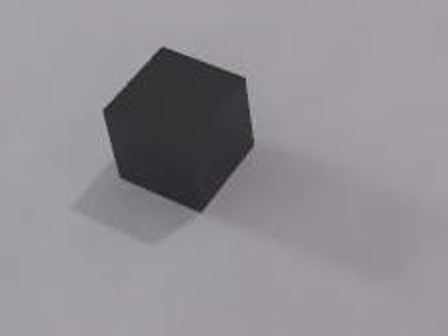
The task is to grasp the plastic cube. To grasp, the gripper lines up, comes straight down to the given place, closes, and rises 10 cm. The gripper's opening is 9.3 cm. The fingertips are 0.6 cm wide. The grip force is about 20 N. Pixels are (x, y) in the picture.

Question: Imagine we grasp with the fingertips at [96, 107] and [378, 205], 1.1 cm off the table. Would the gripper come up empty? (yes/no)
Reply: no
